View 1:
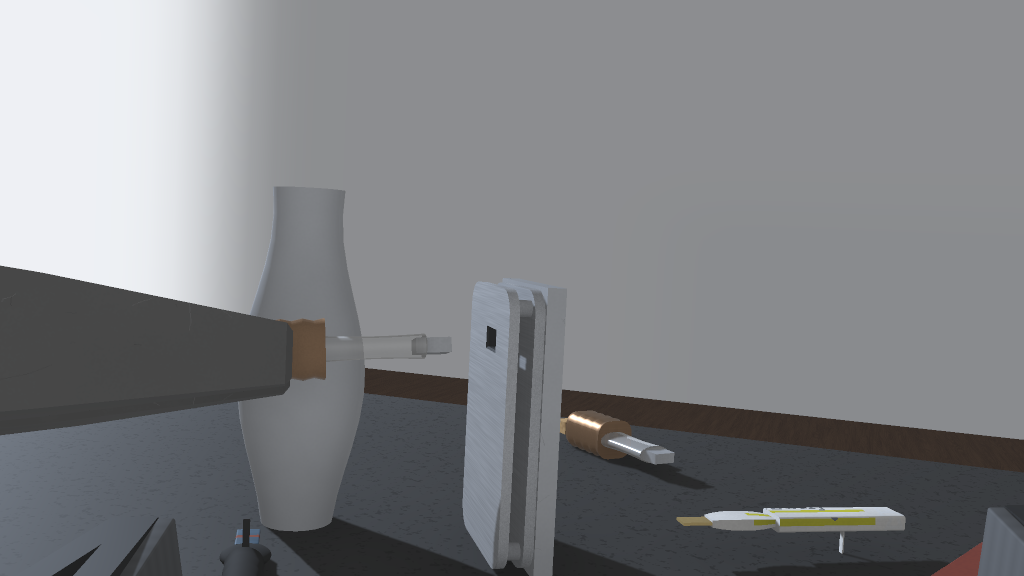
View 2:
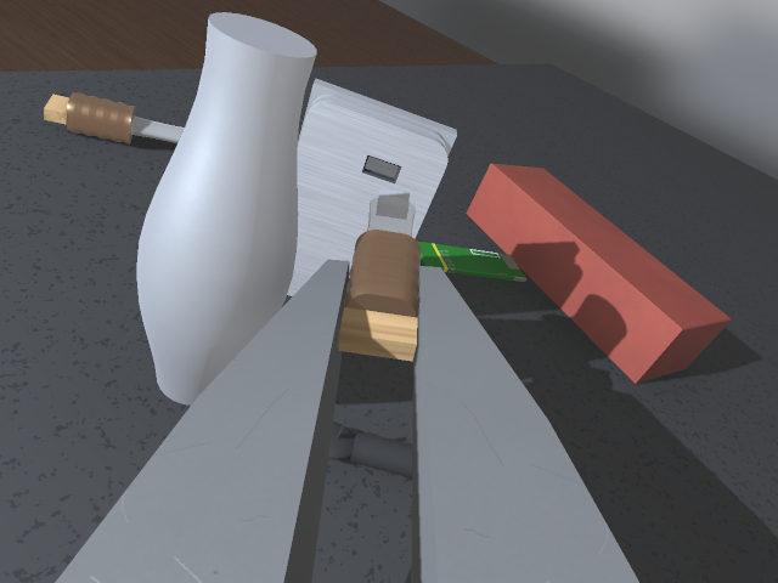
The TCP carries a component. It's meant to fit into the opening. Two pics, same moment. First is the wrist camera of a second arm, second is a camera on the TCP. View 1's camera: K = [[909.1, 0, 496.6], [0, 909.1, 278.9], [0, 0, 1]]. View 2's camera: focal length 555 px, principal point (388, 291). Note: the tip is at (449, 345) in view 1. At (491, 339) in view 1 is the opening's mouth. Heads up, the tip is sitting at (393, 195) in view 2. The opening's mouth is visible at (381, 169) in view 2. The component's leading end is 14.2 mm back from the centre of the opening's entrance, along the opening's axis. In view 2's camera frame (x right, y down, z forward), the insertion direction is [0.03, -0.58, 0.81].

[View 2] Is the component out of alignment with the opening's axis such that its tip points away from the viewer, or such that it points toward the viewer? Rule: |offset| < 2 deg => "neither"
Toward
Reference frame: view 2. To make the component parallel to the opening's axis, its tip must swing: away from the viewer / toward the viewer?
Away
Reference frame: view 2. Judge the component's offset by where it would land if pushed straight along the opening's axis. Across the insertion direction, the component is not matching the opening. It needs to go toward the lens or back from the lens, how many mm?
Toward the lens, 3.0 mm.
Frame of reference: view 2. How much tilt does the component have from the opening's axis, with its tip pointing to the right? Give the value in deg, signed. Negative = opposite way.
2
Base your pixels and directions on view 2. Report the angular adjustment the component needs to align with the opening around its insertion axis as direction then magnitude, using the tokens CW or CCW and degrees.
CW 11
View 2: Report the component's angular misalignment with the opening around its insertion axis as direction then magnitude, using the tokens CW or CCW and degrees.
CCW 11
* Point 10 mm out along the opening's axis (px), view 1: (459, 338)
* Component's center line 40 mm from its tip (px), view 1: (312, 349)
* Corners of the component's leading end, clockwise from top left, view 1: (446, 339), (451, 337), (452, 351), (446, 353)
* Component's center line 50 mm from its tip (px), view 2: (383, 285)
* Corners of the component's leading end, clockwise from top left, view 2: (380, 188), (408, 192), (406, 203), (379, 199)
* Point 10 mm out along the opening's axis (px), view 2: (380, 181)
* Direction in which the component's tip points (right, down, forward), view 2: [0.06, -0.62, 0.78]
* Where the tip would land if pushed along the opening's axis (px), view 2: (394, 178)
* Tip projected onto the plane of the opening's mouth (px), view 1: (495, 346)
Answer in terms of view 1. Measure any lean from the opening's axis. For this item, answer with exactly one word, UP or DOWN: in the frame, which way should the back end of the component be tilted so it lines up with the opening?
UP
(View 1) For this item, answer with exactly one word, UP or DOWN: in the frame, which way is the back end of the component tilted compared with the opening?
DOWN
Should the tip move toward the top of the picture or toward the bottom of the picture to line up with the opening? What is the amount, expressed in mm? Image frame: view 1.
Up, 2.2 mm
